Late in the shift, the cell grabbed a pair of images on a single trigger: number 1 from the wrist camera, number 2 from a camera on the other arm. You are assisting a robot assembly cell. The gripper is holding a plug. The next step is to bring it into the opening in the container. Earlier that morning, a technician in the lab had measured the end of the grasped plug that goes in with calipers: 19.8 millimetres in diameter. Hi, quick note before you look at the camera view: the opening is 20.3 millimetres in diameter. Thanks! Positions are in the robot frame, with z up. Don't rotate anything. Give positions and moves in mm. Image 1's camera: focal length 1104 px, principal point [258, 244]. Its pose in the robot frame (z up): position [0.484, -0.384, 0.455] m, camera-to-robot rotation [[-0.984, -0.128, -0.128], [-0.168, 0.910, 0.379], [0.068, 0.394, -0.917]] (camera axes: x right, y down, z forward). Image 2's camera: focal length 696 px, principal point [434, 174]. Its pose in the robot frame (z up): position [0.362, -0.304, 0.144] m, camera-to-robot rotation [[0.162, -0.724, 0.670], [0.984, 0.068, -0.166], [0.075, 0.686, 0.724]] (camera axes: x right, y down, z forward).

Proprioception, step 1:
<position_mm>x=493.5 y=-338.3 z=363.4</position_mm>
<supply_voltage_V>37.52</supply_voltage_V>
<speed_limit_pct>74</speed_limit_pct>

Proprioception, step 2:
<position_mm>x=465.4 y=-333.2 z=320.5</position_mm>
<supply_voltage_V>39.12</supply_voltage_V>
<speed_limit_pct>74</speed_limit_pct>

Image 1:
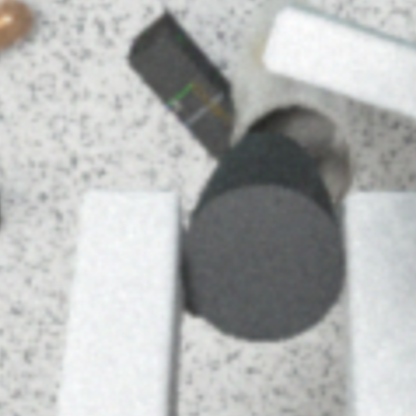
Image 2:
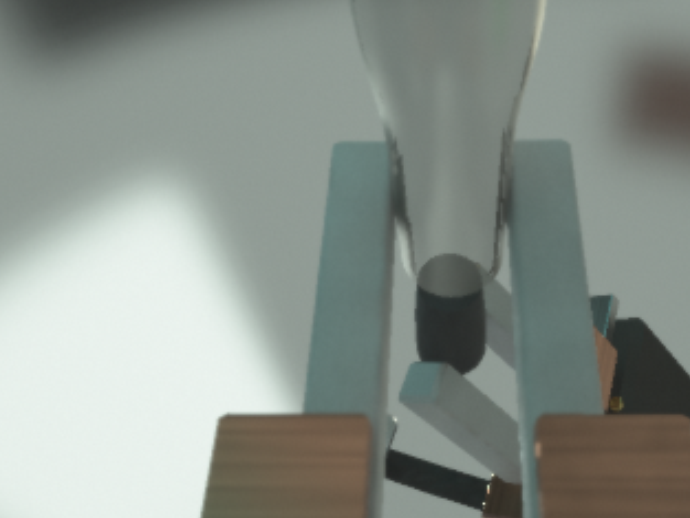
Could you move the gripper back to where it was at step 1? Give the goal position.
x=493.5 y=-338.3 z=363.4

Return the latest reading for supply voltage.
39.12 V
